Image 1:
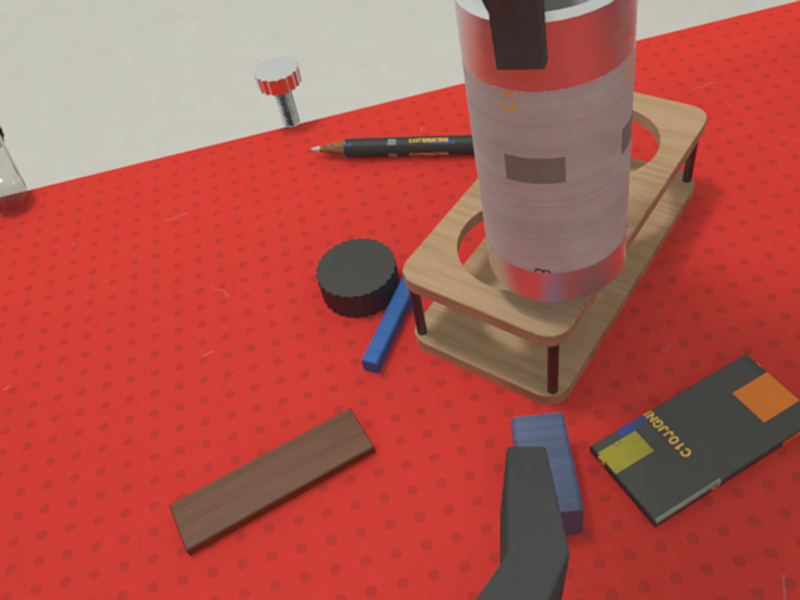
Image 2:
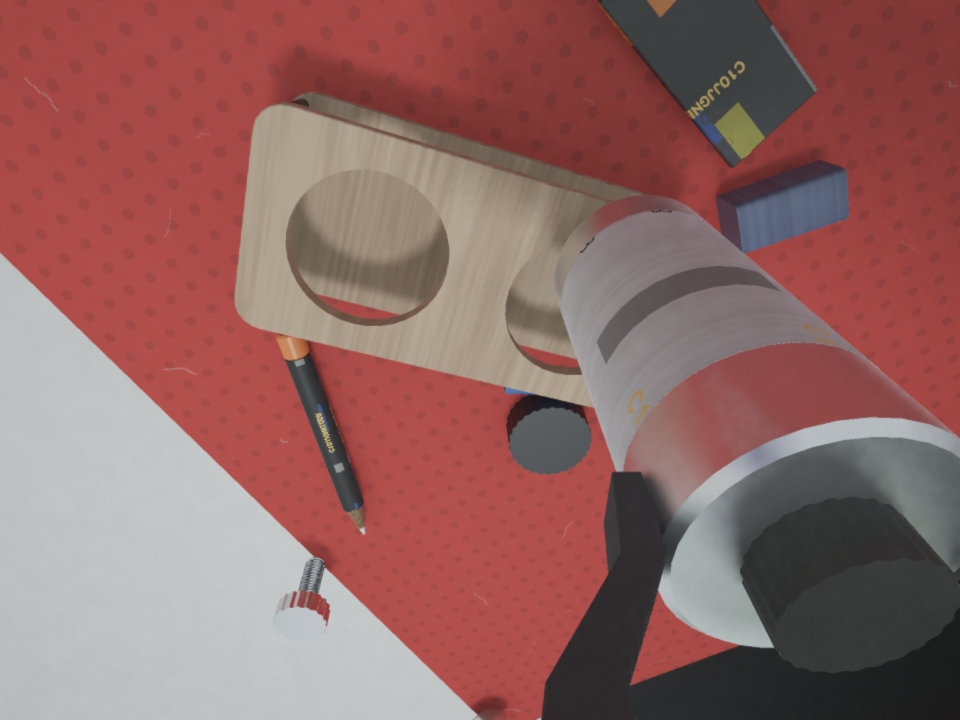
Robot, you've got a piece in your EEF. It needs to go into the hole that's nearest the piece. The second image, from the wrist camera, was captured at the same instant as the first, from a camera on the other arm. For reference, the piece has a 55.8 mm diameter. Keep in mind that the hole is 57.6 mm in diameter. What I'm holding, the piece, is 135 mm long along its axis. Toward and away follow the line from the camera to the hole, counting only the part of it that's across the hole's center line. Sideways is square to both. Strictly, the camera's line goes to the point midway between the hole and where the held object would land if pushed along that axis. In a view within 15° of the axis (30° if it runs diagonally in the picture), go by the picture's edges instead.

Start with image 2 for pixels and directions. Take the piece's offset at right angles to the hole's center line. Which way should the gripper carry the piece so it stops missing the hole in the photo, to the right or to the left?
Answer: It should carry it to the left.

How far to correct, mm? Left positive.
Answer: 22 mm

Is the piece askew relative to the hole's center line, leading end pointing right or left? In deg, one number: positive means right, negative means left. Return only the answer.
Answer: 2

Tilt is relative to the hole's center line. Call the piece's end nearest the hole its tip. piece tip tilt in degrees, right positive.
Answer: 2

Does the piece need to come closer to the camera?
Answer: No.

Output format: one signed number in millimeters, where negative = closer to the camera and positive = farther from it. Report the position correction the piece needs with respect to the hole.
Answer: 7

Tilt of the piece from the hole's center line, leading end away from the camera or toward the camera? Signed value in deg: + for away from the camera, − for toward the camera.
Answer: -2

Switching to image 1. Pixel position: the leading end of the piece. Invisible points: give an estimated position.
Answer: (556, 254)

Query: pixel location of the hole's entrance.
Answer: (521, 242)

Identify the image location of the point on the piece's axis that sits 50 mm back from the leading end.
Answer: (552, 159)

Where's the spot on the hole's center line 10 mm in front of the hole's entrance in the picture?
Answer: (520, 226)

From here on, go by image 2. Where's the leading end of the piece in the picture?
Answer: (632, 273)

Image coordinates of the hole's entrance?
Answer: (580, 309)

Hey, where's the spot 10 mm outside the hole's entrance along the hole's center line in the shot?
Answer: (586, 320)

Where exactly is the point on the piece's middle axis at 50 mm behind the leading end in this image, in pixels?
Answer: (680, 344)

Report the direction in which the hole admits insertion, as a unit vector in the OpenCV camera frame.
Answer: [-0.04, -0.48, 0.88]

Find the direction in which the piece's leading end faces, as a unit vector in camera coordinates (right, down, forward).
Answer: [-0.04, -0.52, 0.85]

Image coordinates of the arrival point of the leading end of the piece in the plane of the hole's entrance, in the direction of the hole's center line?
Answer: (625, 262)

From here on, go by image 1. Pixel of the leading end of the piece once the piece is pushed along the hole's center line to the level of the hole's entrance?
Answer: (556, 272)

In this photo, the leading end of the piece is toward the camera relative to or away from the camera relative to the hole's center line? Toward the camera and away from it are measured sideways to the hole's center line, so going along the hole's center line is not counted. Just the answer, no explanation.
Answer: toward
